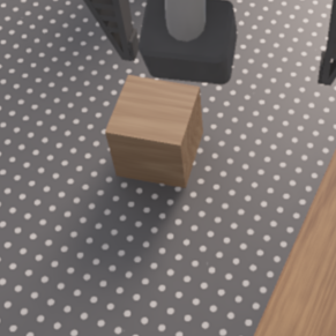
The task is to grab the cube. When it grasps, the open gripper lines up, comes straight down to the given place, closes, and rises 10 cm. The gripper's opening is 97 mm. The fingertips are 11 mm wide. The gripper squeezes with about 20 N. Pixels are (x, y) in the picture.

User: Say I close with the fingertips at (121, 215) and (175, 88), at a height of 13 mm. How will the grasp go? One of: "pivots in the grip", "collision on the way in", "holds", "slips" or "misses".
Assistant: holds
